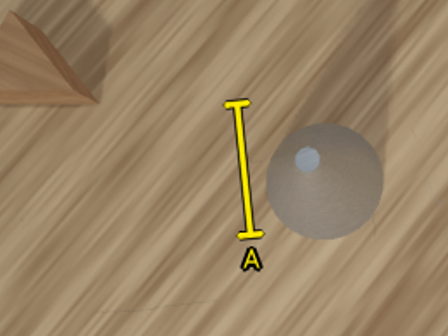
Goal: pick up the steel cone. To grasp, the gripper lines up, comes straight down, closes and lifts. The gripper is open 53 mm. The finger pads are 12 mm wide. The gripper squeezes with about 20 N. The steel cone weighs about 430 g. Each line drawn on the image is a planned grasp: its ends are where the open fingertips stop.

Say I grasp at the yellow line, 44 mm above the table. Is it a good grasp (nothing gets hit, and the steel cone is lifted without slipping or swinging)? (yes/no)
no
